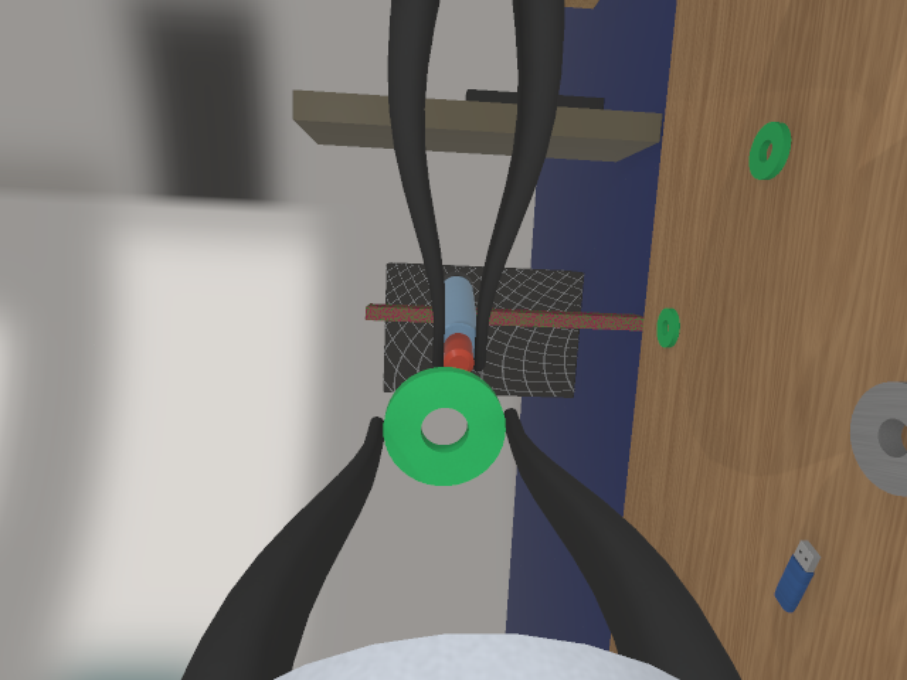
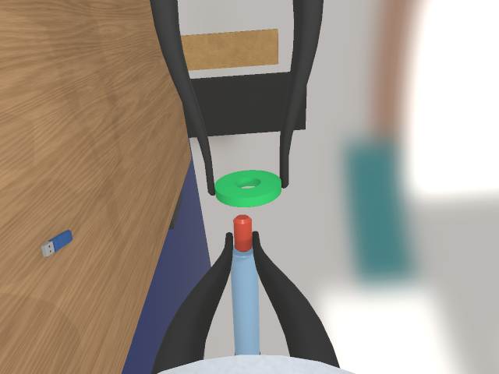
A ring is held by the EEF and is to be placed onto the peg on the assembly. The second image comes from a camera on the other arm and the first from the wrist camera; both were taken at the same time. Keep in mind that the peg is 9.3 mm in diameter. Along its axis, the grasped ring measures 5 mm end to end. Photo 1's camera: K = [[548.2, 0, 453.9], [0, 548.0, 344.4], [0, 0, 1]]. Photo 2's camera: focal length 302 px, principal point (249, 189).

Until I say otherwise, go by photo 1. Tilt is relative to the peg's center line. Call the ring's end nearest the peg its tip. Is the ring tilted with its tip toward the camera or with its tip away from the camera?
It's tilted 6° with its tip away from the camera.
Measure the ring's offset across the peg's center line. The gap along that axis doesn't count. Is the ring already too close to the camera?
No
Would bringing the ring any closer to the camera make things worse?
No
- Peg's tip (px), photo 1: (458, 365)
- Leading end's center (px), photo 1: (444, 423)
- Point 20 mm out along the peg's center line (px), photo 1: (459, 393)
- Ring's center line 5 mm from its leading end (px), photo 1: (444, 430)
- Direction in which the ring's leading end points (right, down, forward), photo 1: [-0.06, -0.24, 0.97]
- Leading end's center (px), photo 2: (248, 191)
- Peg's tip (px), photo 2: (242, 217)
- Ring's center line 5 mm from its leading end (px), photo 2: (247, 183)
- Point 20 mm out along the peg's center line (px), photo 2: (240, 178)
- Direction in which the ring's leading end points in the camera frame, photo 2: [0.07, 0.90, 0.43]
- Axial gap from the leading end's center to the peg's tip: 7.6 mm
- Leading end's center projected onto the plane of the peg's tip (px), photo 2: (248, 204)
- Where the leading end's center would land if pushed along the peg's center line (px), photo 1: (444, 411)
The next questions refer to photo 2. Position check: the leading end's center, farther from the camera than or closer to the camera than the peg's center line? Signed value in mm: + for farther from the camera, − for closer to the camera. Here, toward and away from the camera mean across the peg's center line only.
16.0
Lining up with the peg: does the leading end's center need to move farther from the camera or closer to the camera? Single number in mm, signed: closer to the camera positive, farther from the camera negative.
16.0
